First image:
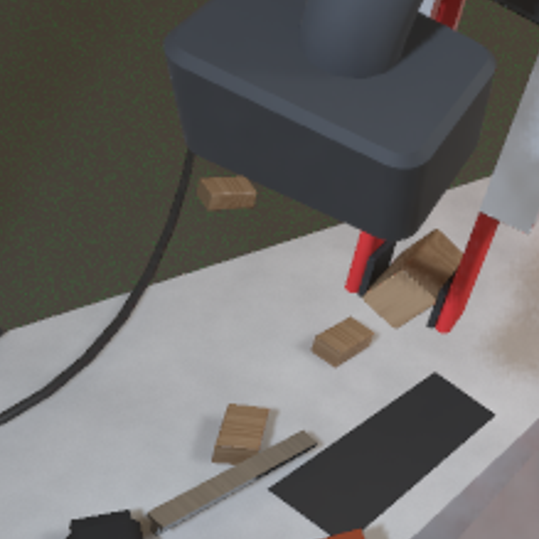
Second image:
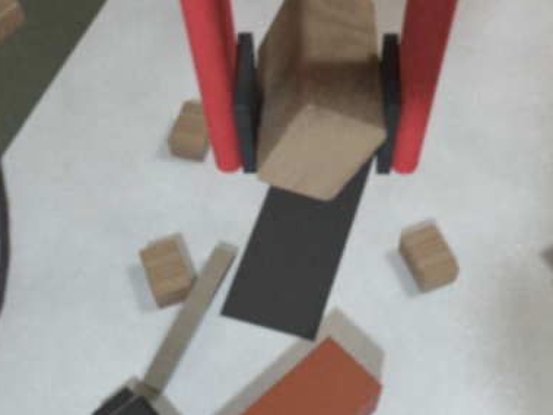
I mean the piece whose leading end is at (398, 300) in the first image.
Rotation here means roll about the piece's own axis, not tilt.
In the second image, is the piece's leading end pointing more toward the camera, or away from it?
toward
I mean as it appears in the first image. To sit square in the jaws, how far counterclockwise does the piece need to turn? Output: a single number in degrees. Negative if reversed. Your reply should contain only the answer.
28
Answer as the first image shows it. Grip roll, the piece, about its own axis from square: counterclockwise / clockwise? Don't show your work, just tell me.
clockwise
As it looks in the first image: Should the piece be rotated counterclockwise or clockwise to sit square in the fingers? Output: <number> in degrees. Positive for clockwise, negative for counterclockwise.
-28
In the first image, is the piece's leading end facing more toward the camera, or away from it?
toward
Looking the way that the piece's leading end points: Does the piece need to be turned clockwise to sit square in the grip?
yes
